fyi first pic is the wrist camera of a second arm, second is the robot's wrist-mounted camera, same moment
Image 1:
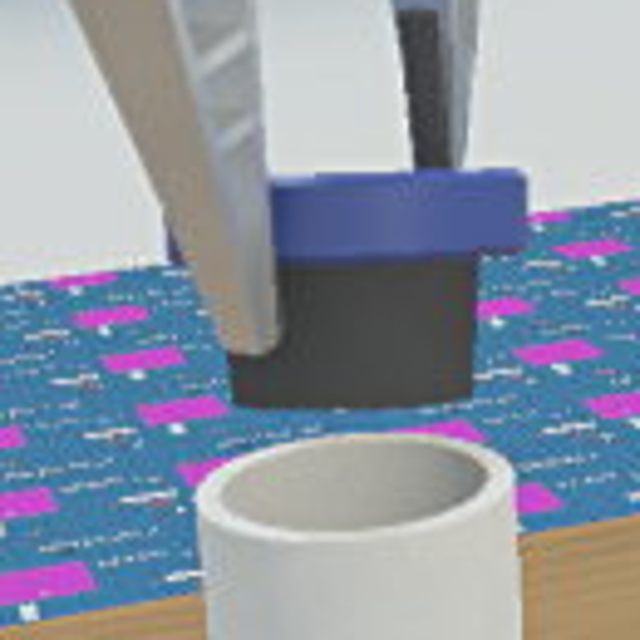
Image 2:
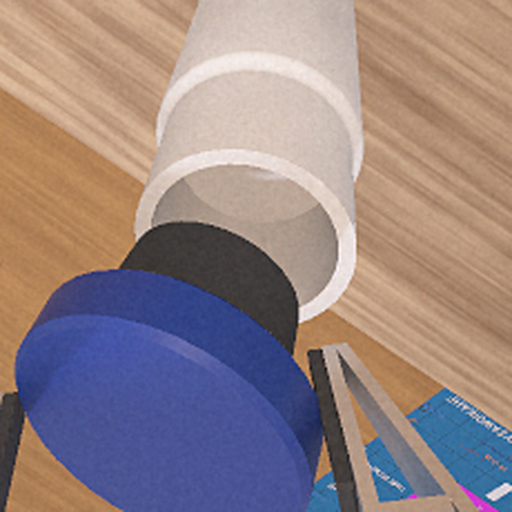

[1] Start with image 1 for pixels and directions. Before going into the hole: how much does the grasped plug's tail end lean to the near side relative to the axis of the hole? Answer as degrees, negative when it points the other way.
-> -12
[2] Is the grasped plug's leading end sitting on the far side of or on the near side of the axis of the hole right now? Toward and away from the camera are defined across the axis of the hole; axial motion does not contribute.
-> Far side
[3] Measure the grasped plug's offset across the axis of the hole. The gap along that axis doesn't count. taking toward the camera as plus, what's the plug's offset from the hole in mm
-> -4.2 mm
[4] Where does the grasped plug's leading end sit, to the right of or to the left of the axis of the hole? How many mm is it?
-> Right, 0.5 mm
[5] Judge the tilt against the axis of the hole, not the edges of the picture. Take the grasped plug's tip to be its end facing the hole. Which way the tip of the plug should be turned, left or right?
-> It should be turned to the right.
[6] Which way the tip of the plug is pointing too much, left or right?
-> It points too much to the left.
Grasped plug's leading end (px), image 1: [352, 399]
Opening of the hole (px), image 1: [354, 483]
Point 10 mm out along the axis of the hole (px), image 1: [347, 391]
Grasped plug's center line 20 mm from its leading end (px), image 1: [346, 209]
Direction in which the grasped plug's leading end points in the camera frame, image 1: [0.03, 1.00, 0.05]
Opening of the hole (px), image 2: [242, 243]
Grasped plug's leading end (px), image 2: [211, 290]
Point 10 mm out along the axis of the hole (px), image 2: [235, 291]
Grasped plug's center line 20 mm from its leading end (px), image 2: [161, 413]
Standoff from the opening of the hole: 7.8 mm
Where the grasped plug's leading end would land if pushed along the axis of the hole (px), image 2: [218, 252]
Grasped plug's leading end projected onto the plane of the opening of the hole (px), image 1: [358, 469]
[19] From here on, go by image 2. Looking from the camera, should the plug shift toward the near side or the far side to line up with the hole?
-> Near side
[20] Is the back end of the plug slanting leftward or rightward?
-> It slants leftward.
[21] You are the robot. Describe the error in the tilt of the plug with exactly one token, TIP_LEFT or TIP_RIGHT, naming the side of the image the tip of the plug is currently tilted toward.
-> TIP_RIGHT
